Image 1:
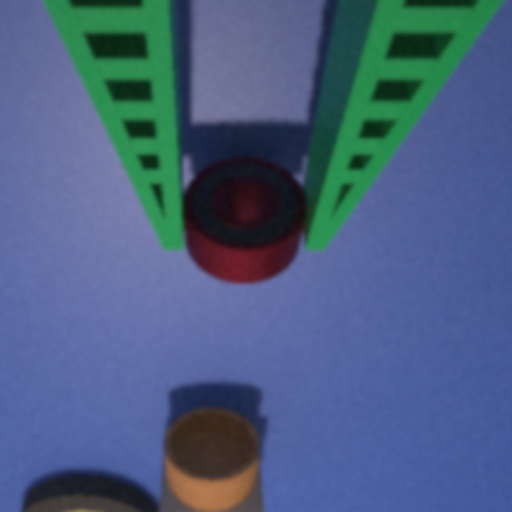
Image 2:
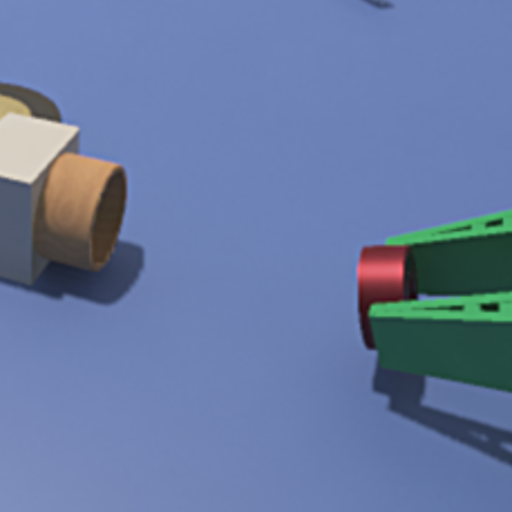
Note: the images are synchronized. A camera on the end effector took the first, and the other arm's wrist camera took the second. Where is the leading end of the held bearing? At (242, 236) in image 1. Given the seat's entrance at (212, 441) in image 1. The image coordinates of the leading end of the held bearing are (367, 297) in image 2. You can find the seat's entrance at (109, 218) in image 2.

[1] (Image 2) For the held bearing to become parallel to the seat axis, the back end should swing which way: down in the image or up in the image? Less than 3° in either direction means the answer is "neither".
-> down

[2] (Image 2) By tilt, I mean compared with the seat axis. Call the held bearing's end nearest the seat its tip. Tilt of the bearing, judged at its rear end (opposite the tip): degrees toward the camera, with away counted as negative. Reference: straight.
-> 11°

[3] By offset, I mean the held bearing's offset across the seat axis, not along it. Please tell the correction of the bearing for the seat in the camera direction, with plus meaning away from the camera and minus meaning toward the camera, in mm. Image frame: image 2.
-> +4 mm
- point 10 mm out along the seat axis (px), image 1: (212, 419)
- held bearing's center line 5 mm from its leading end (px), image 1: (243, 219)
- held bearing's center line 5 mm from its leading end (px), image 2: (390, 297)
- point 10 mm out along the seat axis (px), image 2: (145, 227)
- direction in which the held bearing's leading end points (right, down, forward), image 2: [-0.88, 0.05, 0.47]
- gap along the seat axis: 66 mm
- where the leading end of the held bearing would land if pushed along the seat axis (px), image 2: (101, 229)
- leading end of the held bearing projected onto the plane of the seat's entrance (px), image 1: (230, 441)

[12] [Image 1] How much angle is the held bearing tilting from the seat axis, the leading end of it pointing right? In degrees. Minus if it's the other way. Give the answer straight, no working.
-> -1
